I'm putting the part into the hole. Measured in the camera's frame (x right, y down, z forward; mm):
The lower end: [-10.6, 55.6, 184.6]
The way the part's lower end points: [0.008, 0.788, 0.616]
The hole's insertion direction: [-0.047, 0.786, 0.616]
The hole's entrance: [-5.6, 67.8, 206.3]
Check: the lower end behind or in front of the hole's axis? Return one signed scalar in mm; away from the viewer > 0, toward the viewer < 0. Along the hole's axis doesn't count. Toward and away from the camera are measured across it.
-9.6
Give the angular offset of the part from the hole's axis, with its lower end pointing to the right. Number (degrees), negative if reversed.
3
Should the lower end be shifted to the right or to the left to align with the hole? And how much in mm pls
Right, 6.1 mm
